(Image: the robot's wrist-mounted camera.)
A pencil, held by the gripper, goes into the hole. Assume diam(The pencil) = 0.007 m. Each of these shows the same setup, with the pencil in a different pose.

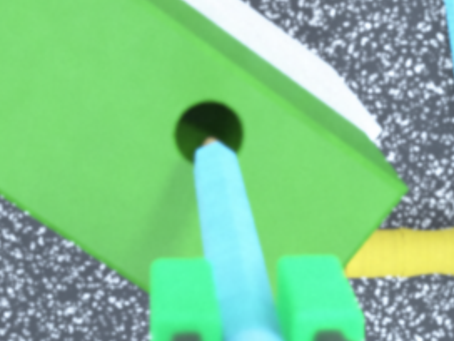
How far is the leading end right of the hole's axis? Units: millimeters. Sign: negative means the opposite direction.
0
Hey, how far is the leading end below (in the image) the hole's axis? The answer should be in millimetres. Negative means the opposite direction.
0
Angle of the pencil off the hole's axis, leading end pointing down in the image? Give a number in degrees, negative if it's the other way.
0
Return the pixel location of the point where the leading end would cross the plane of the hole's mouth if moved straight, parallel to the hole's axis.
(209, 135)

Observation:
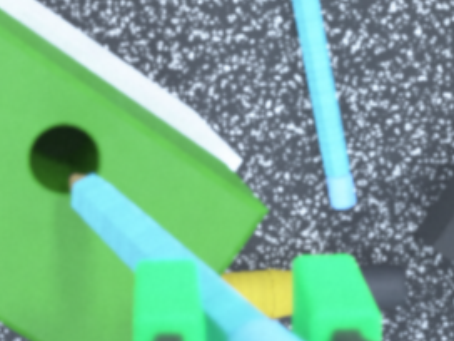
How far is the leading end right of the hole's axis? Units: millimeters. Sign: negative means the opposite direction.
1
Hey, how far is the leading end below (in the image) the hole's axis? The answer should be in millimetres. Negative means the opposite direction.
3
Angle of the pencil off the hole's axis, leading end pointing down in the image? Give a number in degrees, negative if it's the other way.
0
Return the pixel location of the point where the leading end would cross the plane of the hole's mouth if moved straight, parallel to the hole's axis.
(71, 176)

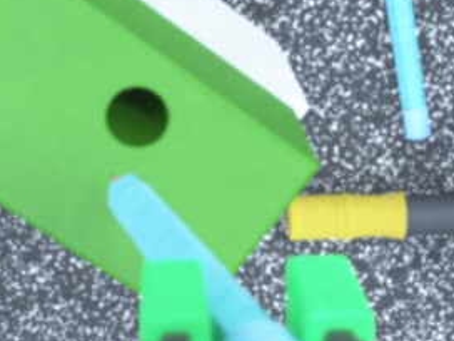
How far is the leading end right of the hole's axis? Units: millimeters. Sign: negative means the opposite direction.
-4
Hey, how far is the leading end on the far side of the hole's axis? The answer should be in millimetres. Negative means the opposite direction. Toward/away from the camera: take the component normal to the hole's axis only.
4
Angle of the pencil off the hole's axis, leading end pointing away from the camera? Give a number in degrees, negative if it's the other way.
8
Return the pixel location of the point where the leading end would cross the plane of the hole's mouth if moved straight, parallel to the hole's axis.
(116, 135)

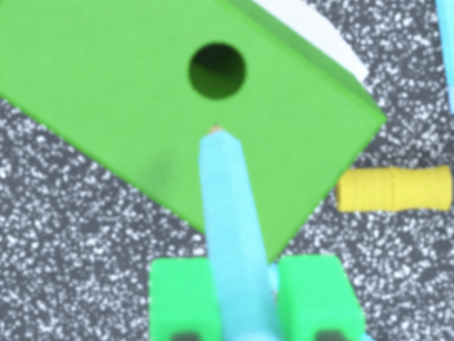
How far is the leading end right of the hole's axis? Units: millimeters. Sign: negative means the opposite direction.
-2
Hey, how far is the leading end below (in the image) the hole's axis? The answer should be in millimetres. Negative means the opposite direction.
0
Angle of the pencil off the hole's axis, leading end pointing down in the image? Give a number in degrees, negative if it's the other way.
0
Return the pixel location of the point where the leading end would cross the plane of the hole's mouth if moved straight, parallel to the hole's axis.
(206, 73)

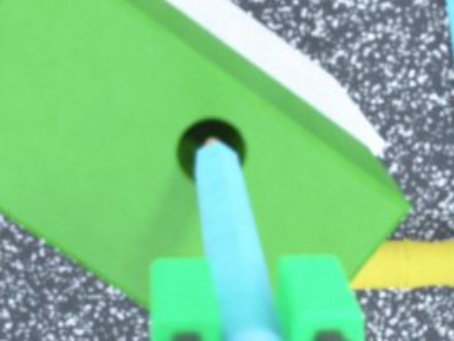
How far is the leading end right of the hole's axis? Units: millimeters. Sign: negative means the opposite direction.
0
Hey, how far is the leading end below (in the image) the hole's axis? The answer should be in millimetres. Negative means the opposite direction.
-3
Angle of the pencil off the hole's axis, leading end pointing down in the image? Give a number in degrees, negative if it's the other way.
0
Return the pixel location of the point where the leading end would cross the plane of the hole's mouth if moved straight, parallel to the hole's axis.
(211, 138)

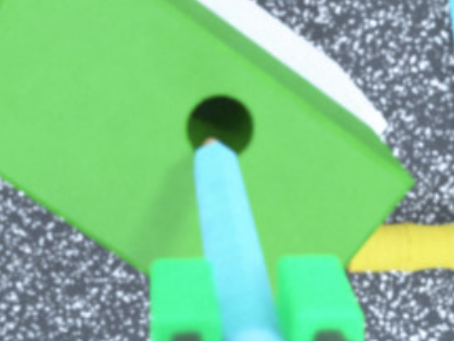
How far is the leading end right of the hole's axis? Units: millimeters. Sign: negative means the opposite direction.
-2
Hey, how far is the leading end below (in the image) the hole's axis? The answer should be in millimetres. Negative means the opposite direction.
0
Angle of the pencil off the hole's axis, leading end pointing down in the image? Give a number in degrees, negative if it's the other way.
0
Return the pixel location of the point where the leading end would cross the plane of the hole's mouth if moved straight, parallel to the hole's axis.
(208, 129)

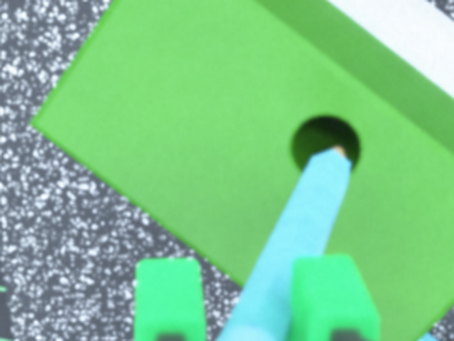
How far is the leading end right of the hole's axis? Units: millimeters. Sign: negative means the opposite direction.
2
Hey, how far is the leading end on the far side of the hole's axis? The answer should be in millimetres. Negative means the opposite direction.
-1
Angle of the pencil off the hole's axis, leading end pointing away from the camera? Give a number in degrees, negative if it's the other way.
2
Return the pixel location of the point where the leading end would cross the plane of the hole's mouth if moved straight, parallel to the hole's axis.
(340, 146)
